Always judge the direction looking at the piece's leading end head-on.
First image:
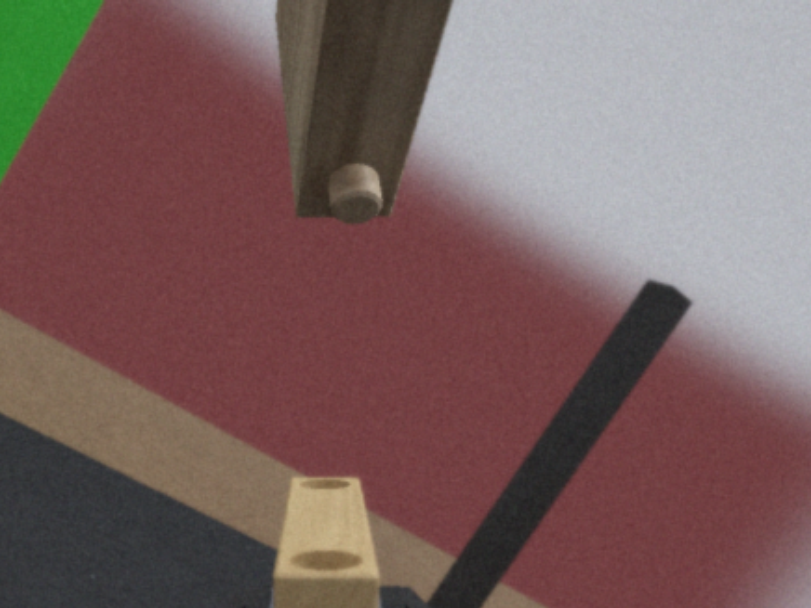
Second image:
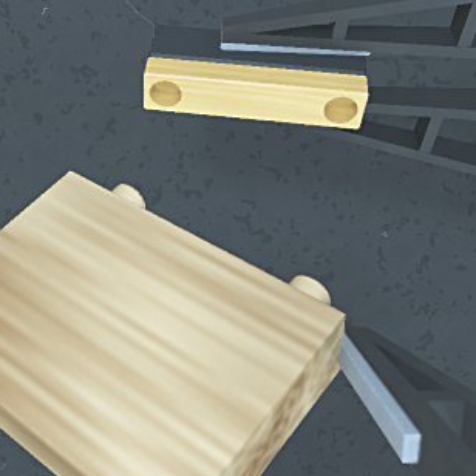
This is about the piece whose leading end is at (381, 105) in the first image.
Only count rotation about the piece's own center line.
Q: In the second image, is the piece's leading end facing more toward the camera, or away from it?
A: away
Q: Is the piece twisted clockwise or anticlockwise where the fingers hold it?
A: clockwise
